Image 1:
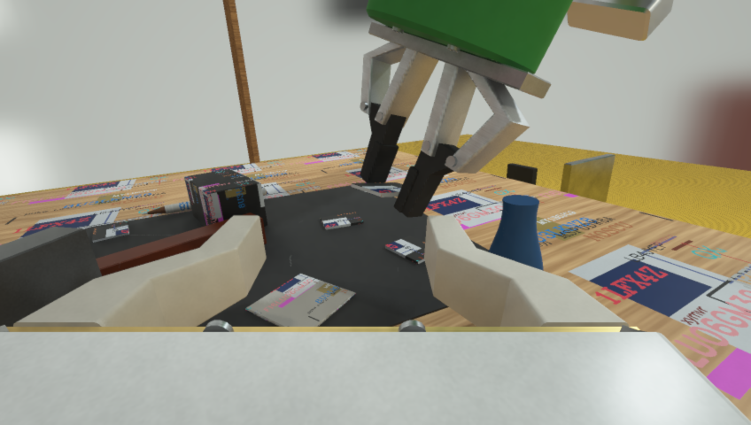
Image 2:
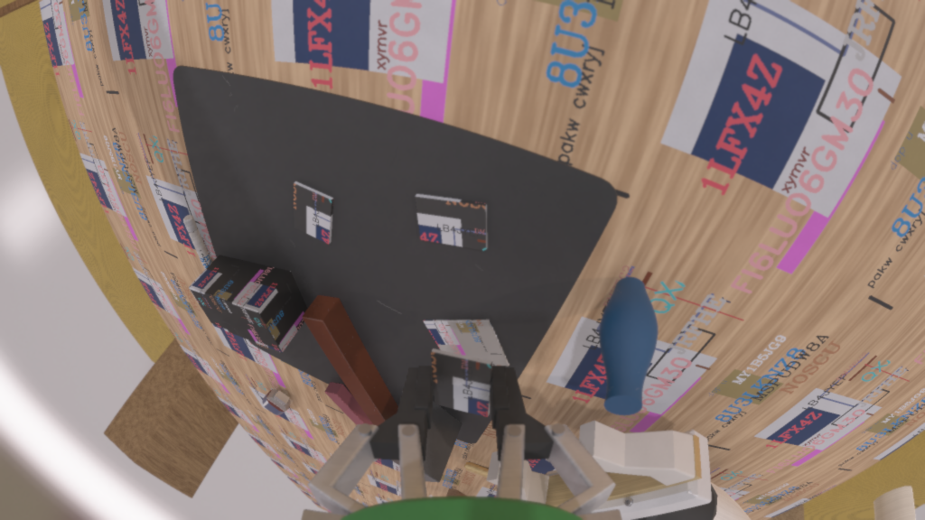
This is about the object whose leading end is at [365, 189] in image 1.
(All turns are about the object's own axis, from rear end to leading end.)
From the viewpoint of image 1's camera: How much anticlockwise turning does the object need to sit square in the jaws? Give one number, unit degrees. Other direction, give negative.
-18
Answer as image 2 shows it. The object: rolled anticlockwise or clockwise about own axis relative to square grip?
Clockwise
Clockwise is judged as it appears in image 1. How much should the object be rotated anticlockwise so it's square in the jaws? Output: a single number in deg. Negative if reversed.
-18
